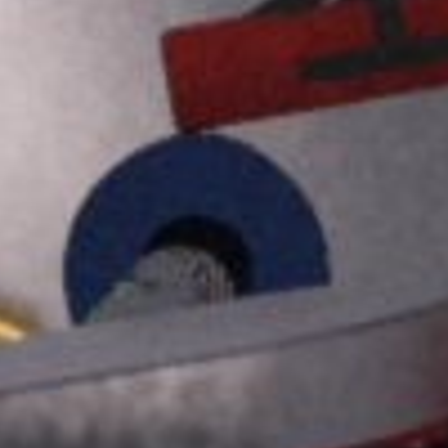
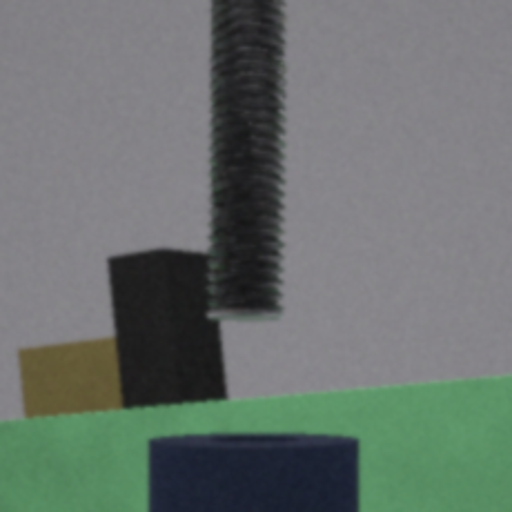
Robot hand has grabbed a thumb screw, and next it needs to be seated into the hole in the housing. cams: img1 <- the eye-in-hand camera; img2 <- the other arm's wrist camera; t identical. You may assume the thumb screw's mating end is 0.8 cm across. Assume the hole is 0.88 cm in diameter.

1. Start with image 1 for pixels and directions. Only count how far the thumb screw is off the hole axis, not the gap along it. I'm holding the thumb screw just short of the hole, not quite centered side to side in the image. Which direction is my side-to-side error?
Leftward.
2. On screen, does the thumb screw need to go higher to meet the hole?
Yes
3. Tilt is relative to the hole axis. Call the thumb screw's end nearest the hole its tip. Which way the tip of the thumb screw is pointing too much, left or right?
It points too much to the right.
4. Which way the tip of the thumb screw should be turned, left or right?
It should be turned to the left.
